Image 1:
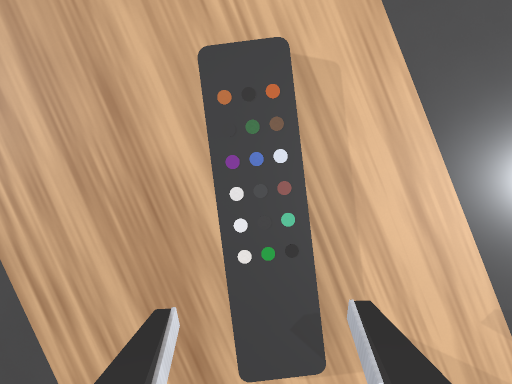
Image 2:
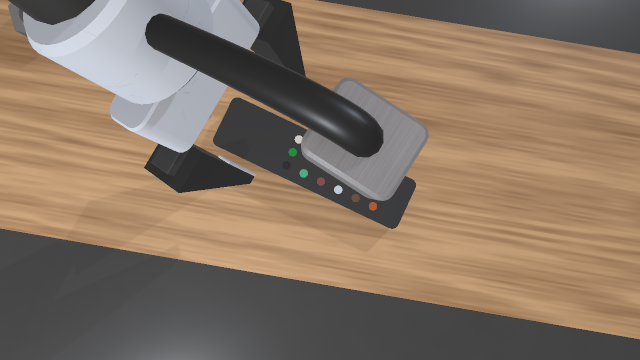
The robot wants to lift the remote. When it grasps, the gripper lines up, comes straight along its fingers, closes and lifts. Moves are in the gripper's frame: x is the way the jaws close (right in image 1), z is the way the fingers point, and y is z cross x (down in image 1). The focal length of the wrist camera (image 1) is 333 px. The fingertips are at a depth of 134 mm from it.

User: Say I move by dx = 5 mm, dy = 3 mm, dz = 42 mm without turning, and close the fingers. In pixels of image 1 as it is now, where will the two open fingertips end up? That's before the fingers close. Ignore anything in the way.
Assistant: (204, 254) and (335, 248)

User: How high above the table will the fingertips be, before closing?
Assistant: 14 mm

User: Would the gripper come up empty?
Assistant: No.

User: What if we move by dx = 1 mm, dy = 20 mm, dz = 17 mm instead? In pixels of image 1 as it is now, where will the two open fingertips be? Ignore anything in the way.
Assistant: (192, 317) and (336, 311)

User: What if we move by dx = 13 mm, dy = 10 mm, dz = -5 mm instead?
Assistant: (212, 341) and (381, 334)
